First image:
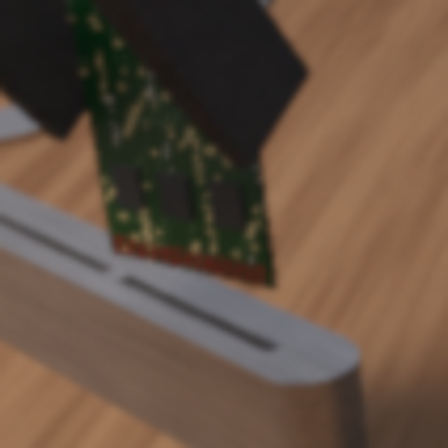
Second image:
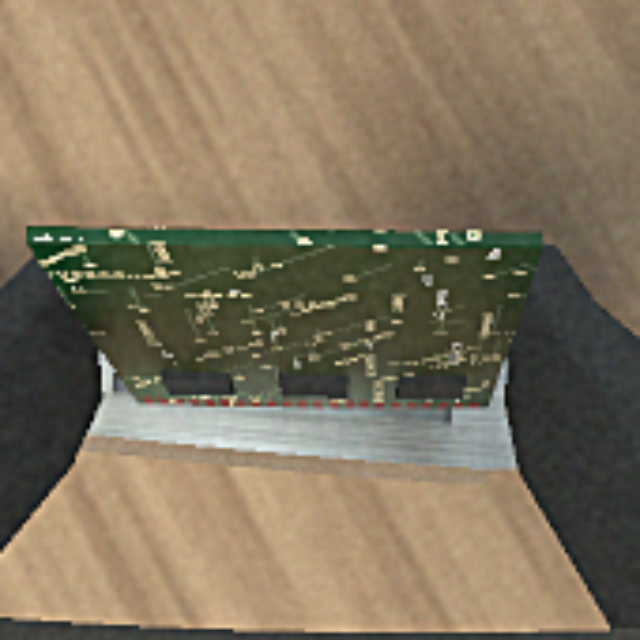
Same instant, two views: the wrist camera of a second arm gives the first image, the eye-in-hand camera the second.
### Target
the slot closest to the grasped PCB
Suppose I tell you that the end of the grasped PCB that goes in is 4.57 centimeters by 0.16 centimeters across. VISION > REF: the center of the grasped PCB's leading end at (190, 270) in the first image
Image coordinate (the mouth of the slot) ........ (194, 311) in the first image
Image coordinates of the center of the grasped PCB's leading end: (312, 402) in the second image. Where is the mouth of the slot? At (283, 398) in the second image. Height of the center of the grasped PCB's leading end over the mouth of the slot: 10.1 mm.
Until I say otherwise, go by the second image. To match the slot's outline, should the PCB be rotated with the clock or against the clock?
with
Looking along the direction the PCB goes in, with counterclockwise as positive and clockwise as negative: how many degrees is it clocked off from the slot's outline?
3°
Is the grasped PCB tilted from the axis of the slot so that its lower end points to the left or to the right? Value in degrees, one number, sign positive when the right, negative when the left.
6
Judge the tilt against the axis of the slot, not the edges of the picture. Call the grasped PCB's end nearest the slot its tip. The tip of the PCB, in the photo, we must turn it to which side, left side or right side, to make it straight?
left
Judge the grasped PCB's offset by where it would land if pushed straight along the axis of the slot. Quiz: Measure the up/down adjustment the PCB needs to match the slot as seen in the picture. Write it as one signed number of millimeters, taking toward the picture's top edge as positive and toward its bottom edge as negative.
+2 mm
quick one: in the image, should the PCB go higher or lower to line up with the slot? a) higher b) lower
a
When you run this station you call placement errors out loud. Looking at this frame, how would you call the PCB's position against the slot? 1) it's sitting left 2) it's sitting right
2
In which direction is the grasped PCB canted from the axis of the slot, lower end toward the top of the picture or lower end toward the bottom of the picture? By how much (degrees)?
down, 5°
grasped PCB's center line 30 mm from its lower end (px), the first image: (165, 101)
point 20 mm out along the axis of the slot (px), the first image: (178, 211)
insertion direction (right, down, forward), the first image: [0.07, 0.82, 0.57]
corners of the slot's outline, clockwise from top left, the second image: (114, 370), (452, 401), (451, 423), (111, 392)
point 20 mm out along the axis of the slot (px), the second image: (290, 375)
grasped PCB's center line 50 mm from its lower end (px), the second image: (289, 280)
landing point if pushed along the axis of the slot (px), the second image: (307, 412)
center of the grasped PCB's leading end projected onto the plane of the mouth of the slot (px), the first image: (198, 320)
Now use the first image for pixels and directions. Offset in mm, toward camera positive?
4 mm
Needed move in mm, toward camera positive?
-4 mm
